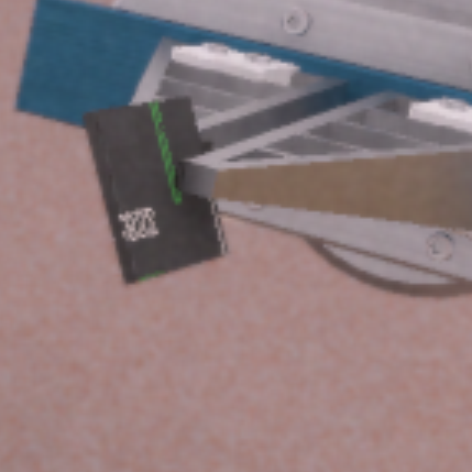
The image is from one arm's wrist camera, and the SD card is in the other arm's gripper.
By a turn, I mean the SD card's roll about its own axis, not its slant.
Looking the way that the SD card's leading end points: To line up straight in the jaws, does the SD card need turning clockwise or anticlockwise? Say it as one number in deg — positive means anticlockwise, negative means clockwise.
28

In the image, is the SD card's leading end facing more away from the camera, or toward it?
Toward
